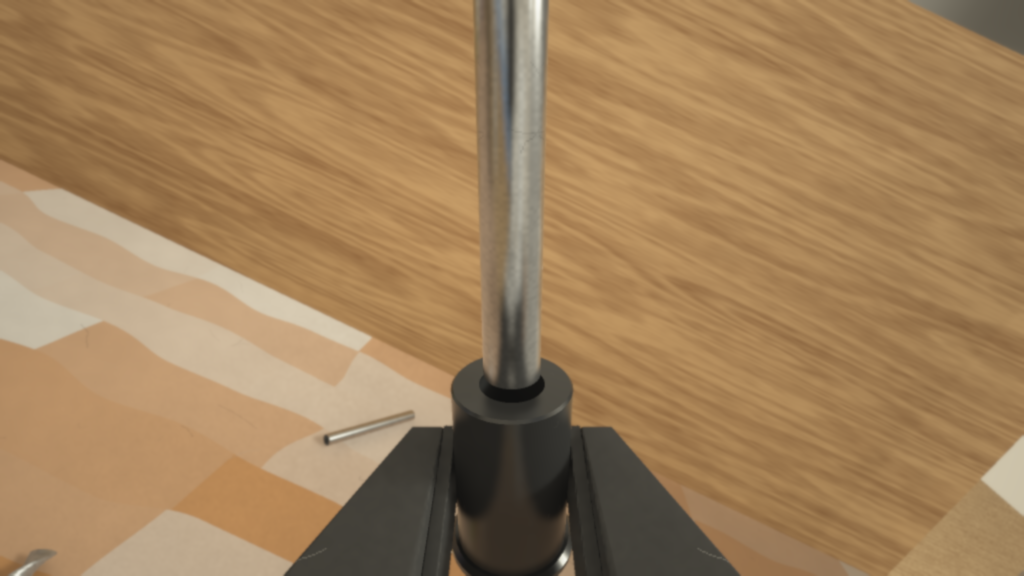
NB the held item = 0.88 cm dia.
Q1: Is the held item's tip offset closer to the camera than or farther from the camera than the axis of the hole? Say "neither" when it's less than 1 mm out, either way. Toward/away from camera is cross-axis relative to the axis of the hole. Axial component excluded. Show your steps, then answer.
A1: Tip at x=511, y=372, hole at x=512, y=383
Gap along the axis ≈ 2.4 mm
Pushed straight in, it lands at x=511, y=385
Its miss has a component of 2.4 px closer to the camera
Scale that way ≈ 3.65 px/mm
Offset = 2.4 / 3.65 = 0.7 mm
Answer: neither

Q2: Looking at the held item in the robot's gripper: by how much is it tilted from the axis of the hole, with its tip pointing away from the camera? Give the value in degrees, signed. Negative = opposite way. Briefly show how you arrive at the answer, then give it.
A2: If it were straight, the held item would be seen about 57° from end-on
It's seen about 57° from end-on
Its rear end leans 57 - 57 = 0°
Answer: 0

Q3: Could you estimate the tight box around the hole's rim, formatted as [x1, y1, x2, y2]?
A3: [478, 365, 545, 402]

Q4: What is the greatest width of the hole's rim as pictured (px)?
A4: 66 px

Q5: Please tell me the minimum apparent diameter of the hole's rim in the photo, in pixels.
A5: 38 px

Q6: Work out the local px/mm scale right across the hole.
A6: 6.4

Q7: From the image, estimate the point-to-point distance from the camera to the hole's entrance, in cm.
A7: 7.9 cm

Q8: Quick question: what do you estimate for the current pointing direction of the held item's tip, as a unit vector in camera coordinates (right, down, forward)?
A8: [0.00, 0.92, 0.40]

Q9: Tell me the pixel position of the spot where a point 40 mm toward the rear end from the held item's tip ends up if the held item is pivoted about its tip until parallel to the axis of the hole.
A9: x=511, y=93

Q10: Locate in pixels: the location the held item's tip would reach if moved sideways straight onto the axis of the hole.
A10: x=512, y=370
